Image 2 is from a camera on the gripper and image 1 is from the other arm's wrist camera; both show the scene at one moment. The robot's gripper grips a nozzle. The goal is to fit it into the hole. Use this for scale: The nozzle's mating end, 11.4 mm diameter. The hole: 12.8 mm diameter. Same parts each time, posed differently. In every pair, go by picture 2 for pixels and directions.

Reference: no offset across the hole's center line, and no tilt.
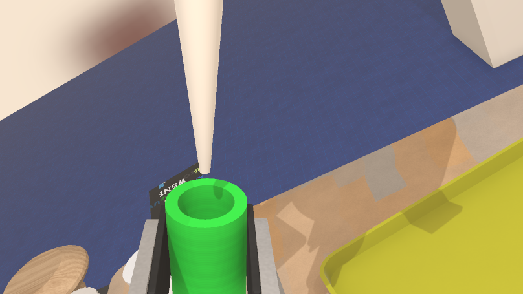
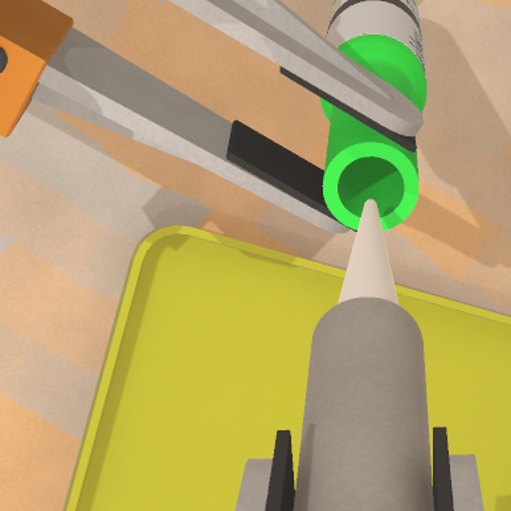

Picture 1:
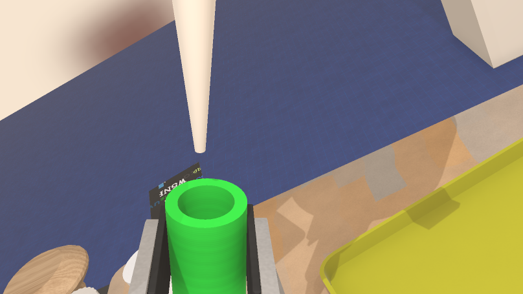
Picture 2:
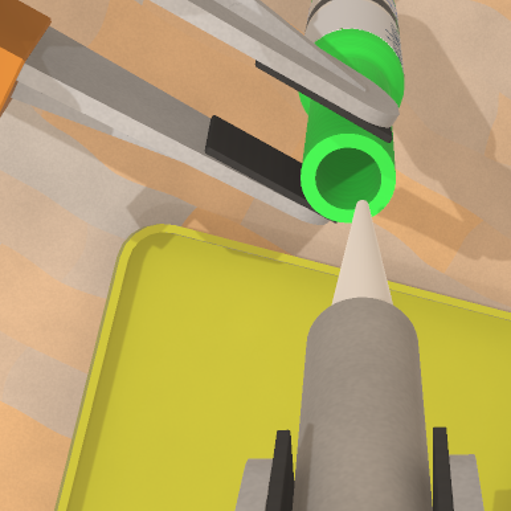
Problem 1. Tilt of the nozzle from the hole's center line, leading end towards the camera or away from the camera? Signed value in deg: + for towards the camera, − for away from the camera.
0
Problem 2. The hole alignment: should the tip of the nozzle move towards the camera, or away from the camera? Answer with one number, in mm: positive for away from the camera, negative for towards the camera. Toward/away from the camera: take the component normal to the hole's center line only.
0
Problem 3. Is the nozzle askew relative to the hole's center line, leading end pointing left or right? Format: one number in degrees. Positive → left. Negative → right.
0
